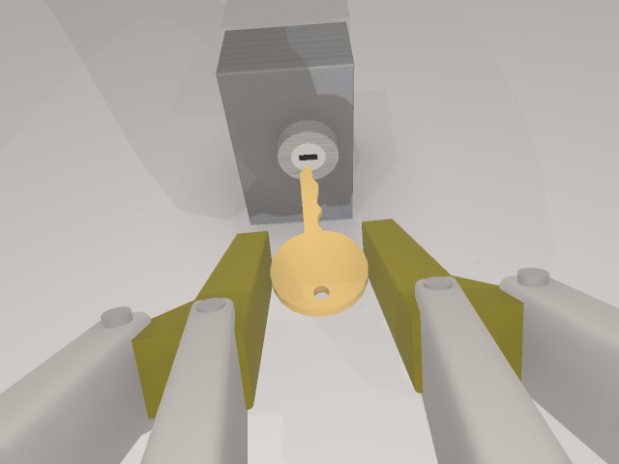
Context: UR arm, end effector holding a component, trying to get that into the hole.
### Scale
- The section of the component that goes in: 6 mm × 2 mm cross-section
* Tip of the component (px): [308, 169]
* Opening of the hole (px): [308, 157]
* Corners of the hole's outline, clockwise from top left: [298, 155], [317, 153], [317, 159], [299, 160]
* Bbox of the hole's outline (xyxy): [298, 153, 317, 160]
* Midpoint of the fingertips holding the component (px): [317, 250]
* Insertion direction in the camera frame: [-0.03, -0.74, 0.67]
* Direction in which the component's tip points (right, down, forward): [-0.07, -0.75, 0.65]
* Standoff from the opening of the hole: 10.0 mm
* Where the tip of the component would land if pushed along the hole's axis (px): [307, 149]
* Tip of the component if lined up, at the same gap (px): [309, 176]
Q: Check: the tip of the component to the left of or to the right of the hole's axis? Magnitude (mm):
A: 0.0 mm
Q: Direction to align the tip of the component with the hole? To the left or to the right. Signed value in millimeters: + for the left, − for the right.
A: 0.0
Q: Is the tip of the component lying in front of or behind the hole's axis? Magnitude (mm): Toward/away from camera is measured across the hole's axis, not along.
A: In front, 3.1 mm
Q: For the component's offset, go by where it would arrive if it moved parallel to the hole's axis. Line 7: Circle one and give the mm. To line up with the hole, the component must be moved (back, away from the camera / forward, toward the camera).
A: Back, away from the camera, 3.1 mm
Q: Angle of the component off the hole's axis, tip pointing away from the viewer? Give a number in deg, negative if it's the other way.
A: -1
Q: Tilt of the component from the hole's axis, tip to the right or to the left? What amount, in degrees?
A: Left, 2 degrees
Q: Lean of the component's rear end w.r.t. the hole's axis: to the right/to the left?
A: Right
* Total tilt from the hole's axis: 3 degrees
